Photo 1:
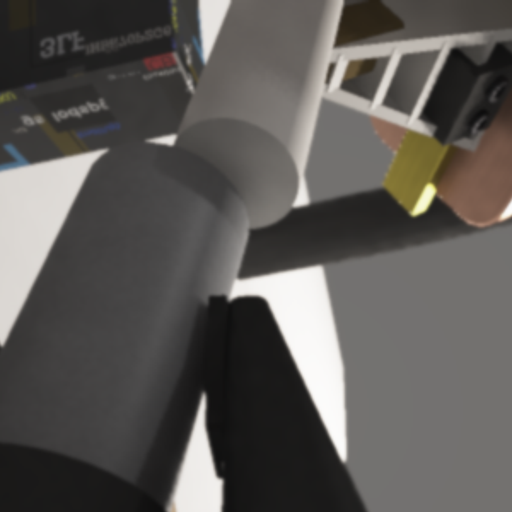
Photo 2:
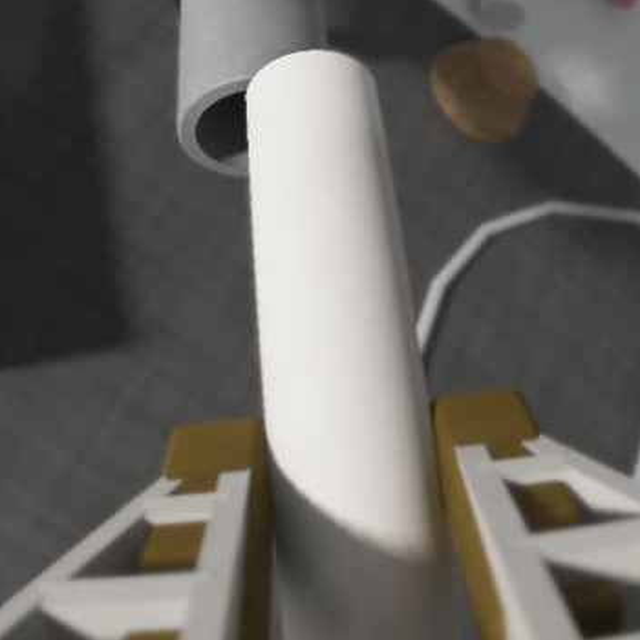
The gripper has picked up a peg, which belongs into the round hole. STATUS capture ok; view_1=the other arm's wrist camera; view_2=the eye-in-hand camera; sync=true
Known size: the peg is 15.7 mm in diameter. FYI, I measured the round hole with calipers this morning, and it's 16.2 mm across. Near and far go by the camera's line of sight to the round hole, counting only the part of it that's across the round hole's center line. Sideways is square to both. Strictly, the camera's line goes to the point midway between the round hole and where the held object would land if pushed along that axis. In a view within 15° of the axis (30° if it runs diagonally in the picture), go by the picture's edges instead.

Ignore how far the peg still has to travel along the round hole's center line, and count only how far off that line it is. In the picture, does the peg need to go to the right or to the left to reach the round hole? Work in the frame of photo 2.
It needs to go to the left.
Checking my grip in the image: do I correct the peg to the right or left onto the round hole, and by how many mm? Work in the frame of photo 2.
Left, 7 mm
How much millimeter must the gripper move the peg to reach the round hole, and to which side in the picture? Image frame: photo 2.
7 mm to the left
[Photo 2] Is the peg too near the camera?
Yes
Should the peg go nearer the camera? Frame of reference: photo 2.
No
